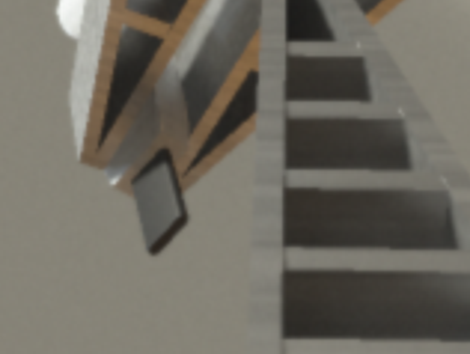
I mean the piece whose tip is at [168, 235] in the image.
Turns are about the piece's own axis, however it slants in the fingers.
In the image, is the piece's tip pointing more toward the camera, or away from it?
toward
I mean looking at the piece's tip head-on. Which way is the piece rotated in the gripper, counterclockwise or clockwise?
clockwise
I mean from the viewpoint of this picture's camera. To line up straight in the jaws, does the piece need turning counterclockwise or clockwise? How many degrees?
13° counterclockwise
